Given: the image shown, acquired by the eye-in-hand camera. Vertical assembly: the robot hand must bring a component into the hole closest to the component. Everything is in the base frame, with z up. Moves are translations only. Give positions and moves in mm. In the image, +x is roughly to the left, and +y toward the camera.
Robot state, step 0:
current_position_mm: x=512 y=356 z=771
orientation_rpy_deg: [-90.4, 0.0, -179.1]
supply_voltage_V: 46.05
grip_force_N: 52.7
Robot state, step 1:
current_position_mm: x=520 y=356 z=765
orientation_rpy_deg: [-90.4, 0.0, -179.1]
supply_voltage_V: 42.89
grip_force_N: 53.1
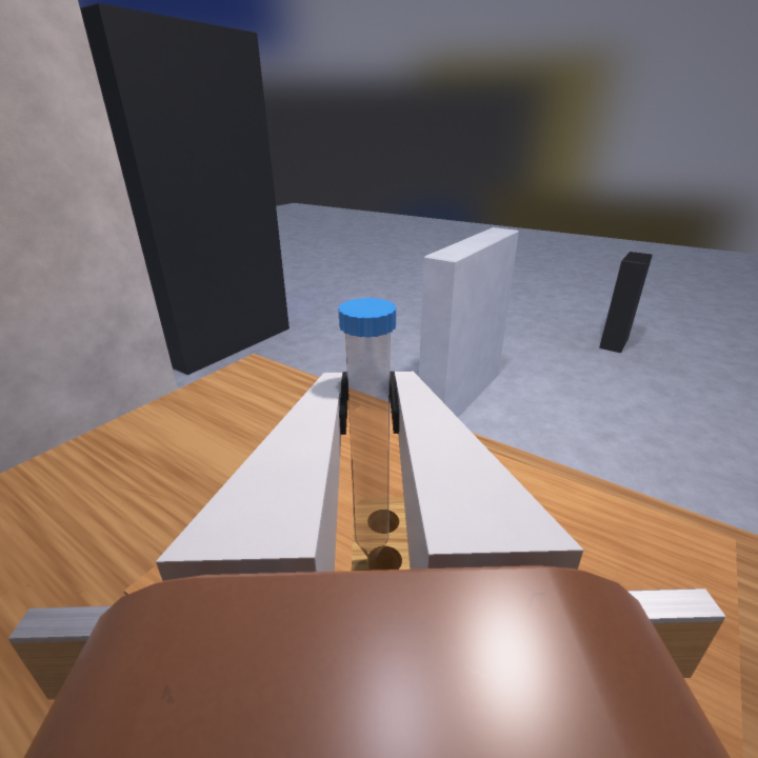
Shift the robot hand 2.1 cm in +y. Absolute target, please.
x=520 y=377 z=765

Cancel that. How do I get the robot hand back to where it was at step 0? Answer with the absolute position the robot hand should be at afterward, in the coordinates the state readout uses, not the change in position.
x=512 y=356 z=771

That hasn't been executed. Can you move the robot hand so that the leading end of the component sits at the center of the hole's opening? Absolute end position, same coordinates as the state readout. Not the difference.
x=515 y=356 z=763
